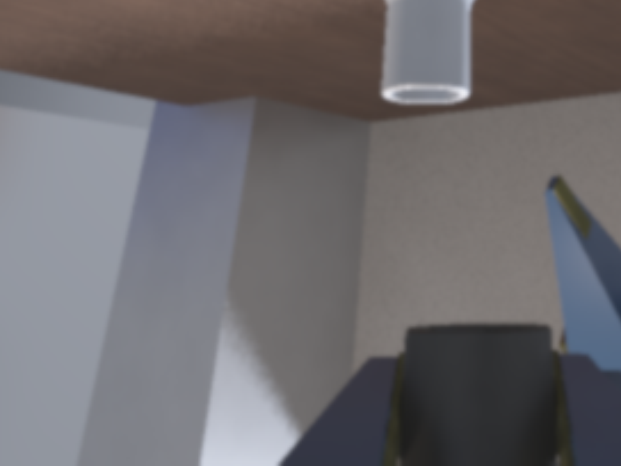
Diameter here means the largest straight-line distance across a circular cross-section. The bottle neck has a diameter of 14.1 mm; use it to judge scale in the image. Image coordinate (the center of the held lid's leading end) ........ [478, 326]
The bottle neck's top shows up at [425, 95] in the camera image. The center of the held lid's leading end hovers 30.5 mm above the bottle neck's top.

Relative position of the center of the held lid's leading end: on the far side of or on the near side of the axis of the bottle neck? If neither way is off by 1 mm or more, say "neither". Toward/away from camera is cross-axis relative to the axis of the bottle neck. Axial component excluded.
Near side
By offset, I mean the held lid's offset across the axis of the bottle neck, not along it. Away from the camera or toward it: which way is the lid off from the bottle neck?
toward
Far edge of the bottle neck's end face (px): [426, 103]
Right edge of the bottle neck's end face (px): [468, 95]
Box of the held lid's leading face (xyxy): [405, 322, 551, 331]
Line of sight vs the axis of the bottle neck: 79°
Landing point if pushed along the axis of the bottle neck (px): [479, 86]
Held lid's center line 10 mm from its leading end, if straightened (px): [478, 422]
